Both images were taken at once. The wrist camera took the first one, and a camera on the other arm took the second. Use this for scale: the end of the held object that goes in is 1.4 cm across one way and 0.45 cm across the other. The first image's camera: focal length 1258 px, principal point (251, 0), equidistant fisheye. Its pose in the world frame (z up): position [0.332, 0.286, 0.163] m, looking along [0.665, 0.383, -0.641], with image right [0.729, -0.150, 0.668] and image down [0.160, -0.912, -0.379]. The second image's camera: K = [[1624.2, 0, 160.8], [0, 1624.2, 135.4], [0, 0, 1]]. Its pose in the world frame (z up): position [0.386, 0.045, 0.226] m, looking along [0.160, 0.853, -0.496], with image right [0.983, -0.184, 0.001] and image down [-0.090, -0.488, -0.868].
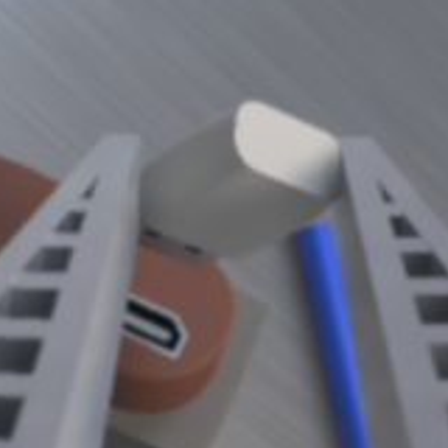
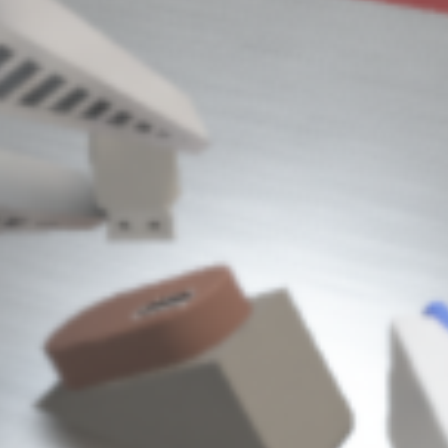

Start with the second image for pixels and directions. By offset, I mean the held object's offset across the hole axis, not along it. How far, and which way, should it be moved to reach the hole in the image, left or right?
3 mm left

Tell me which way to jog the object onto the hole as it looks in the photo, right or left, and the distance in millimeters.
Left, 3 millimeters

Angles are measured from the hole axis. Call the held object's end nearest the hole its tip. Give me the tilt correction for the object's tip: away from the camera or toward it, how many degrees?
Toward the camera, 19°

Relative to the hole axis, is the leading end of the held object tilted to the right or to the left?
left

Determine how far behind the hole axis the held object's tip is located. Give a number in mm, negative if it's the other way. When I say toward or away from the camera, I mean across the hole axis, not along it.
3

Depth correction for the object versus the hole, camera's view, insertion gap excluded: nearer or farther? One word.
nearer

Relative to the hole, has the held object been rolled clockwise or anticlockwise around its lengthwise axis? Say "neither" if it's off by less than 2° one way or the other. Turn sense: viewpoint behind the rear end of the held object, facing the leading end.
anticlockwise

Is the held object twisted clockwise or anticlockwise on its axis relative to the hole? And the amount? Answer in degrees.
22° anticlockwise

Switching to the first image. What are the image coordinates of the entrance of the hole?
(132, 316)

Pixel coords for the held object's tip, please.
(156, 237)

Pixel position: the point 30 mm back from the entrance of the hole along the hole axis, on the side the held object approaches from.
(163, 180)

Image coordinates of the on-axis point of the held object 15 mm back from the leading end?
(223, 195)

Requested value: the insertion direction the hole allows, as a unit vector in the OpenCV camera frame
[-0.19, 0.72, 0.67]

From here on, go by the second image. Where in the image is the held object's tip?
(143, 237)

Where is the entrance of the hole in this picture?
(165, 303)

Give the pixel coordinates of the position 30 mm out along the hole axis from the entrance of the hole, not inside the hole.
(95, 177)

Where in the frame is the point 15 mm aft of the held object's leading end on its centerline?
(135, 173)

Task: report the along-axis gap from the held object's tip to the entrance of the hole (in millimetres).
14

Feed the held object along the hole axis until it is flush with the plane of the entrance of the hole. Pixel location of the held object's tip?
(174, 294)

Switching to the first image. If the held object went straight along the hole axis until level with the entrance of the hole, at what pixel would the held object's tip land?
(143, 294)

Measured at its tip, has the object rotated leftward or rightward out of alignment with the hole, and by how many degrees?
Leftward, 26°

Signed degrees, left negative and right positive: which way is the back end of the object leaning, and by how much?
+26°
